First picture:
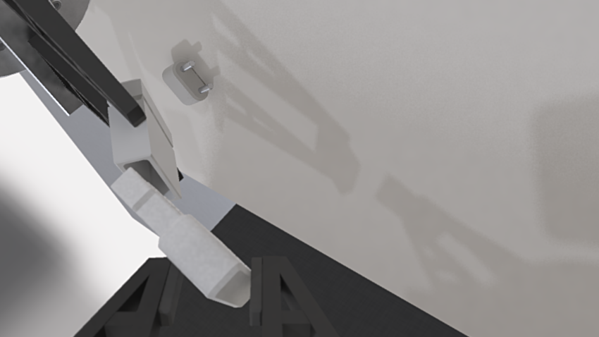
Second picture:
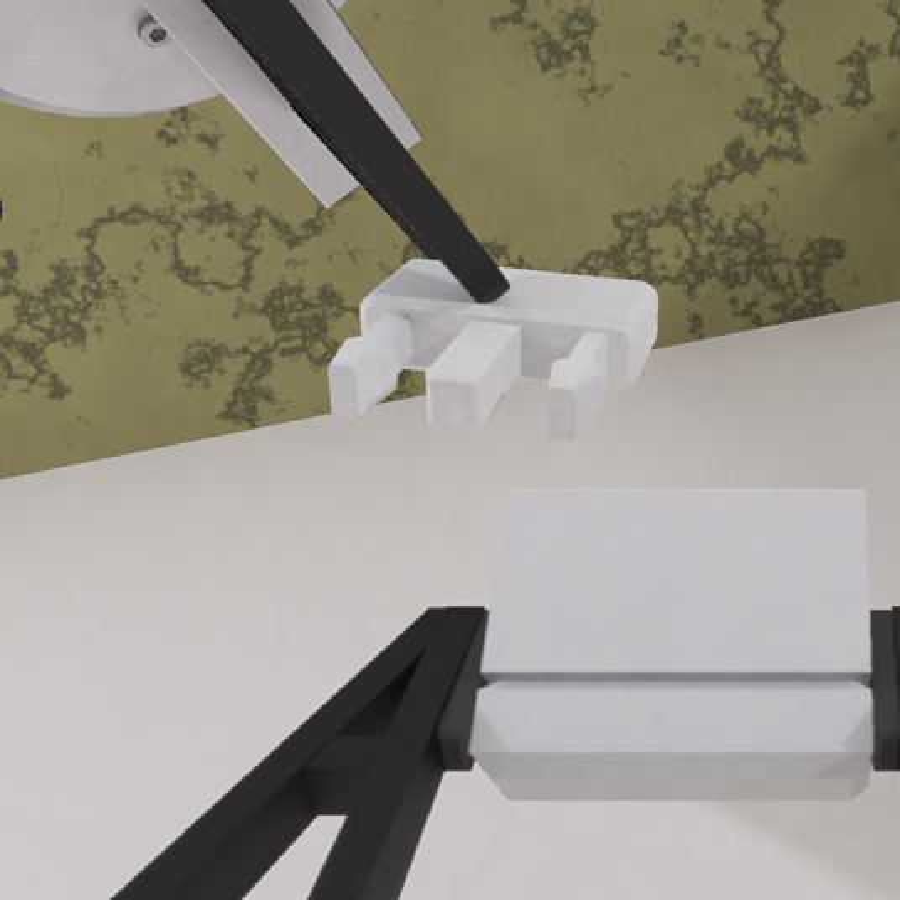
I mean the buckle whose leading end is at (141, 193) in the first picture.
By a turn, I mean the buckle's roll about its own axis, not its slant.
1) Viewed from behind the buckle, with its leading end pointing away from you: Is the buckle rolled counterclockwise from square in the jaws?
Yes
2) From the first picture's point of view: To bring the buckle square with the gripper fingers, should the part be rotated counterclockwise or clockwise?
Clockwise
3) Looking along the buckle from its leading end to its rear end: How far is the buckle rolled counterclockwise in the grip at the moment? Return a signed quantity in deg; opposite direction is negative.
-10
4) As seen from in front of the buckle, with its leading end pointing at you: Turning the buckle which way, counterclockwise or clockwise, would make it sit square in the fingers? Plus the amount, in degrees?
Counterclockwise, 10 degrees
